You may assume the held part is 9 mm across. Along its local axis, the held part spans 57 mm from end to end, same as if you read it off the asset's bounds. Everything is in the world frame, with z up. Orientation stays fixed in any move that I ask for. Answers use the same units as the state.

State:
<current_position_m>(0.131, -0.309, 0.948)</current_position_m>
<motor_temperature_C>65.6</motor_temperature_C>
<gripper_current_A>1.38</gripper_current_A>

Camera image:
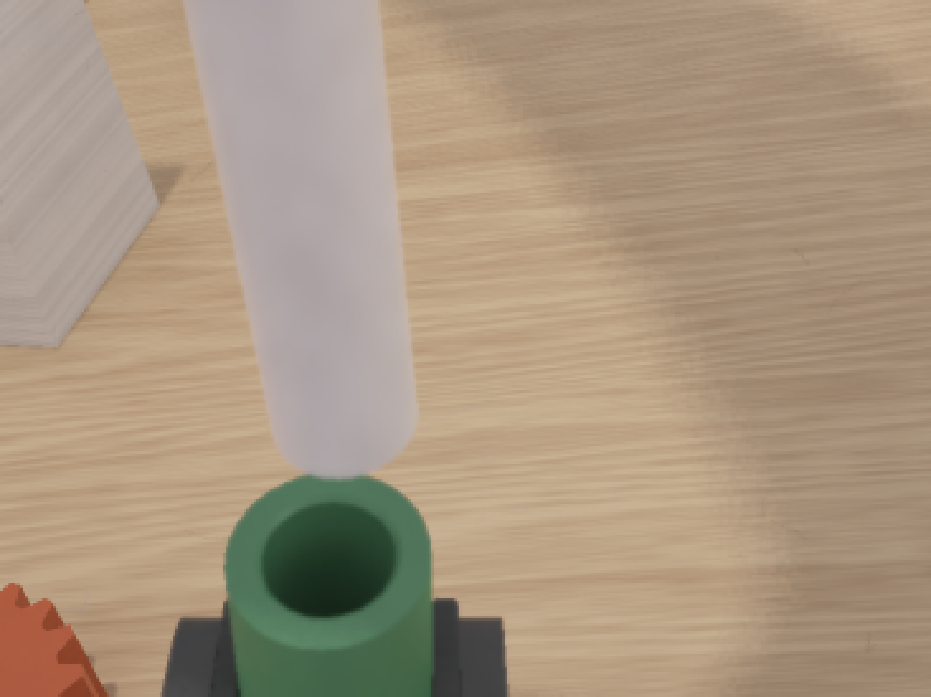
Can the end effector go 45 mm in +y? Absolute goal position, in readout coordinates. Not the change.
(0.131, -0.264, 0.948)
